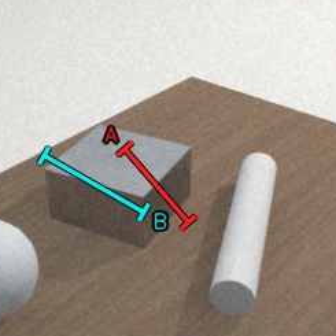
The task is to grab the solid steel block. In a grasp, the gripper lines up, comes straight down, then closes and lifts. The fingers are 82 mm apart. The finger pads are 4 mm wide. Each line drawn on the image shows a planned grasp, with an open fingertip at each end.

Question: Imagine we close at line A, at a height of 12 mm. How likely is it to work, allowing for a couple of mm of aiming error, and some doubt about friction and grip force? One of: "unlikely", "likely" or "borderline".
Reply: unlikely
